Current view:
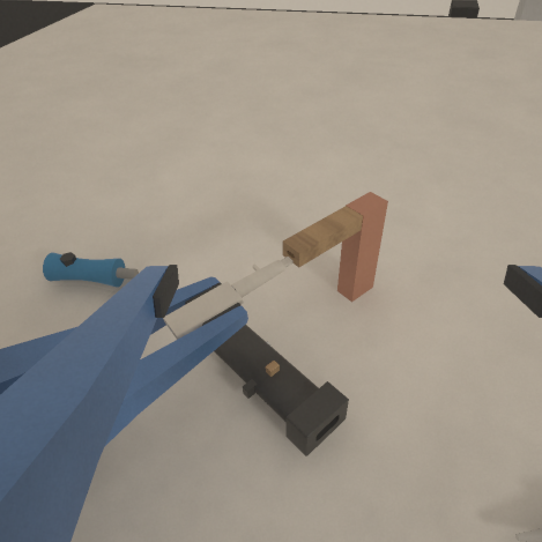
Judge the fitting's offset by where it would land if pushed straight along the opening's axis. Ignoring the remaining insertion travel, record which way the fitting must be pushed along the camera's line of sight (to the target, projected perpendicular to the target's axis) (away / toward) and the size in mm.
Toward, 2 mm
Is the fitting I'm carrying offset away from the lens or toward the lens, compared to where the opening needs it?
It's offset away from the lens.
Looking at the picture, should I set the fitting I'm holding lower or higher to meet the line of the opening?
higher
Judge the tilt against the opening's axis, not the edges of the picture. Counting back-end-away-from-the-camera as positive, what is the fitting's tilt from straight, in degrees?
5 degrees
